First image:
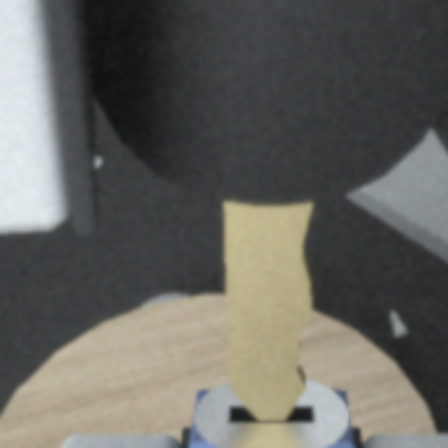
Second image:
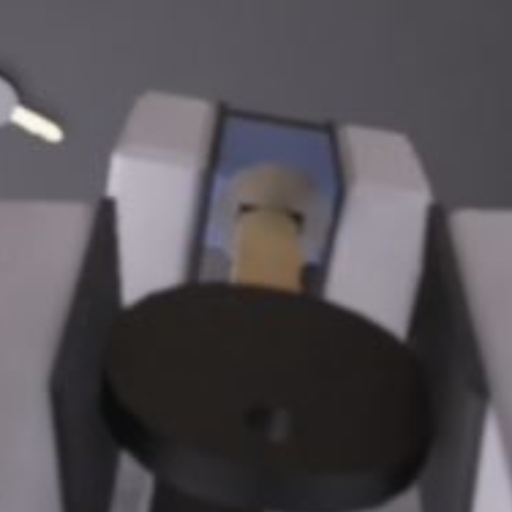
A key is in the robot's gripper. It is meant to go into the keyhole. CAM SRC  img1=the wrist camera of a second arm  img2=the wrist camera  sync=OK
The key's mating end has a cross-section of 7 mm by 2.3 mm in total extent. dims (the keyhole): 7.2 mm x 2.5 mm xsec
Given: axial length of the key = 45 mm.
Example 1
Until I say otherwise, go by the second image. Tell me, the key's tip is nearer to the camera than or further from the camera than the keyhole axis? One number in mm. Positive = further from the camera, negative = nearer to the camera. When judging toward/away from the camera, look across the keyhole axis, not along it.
-0.1
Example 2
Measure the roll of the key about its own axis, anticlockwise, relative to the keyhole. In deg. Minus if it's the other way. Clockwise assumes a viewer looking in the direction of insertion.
0
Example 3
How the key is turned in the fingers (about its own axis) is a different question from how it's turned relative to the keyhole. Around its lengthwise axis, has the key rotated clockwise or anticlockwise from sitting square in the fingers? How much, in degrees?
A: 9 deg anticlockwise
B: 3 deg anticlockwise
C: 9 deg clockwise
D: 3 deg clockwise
C
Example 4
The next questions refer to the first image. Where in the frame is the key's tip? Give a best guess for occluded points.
(271, 412)
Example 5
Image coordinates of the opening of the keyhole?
(271, 414)
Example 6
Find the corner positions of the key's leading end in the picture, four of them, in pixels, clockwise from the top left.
(259, 405), (283, 405), (284, 420), (258, 420)
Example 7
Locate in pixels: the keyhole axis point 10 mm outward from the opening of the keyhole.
(271, 307)
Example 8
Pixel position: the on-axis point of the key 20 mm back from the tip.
(271, 185)
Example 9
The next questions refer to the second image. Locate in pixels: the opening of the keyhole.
(270, 219)
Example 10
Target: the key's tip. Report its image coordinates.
(270, 218)
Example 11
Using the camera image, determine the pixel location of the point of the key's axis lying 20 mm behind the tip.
(269, 308)
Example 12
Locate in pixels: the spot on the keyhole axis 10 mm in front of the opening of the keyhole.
(269, 259)
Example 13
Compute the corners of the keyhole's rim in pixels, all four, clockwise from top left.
(240, 202), (304, 213), (300, 235), (236, 224)
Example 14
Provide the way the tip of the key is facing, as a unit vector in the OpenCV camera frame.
[0.02, -0.25, 0.97]
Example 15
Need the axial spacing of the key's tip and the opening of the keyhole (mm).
0.2
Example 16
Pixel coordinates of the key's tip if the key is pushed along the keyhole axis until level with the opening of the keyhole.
(270, 218)
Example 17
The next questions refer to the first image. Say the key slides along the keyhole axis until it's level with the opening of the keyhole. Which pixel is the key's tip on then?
(271, 414)
